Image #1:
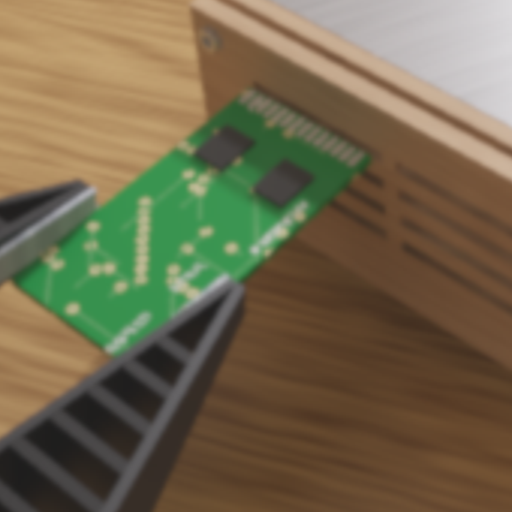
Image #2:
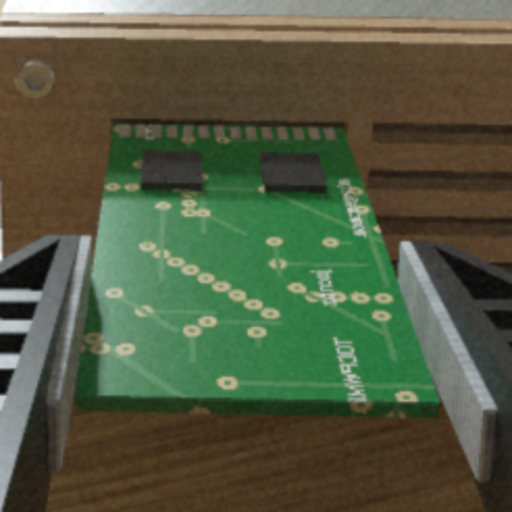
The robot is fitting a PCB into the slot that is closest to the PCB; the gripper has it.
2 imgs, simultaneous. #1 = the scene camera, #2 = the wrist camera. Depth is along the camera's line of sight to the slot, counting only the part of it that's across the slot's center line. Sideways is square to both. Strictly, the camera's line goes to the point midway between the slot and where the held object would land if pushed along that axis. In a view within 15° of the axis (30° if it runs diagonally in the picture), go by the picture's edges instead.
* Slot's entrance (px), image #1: (316, 121)
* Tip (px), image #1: (309, 123)
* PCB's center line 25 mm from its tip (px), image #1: (210, 209)
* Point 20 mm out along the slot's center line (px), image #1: (238, 189)
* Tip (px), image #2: (227, 131)
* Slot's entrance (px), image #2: (229, 130)
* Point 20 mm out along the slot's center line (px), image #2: (236, 203)
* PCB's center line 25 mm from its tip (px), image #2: (237, 227)
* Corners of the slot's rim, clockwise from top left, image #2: (110, 118), (348, 122), (347, 142), (110, 138)
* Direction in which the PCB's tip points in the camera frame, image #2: [0.02, -0.33, 0.94]
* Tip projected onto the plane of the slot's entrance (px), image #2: (227, 126)
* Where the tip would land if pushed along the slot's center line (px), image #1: (315, 118)
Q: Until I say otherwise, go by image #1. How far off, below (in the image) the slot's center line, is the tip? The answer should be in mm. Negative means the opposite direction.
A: -0.5
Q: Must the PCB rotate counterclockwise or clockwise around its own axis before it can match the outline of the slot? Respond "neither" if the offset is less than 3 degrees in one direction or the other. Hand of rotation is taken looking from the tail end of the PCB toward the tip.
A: neither
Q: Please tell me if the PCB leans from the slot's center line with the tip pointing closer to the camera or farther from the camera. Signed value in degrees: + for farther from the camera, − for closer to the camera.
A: 0.0
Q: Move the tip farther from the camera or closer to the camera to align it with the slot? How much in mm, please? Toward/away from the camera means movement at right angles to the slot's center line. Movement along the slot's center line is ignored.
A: 0.3 mm farther
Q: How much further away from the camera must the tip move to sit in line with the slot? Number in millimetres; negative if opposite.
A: 0.3
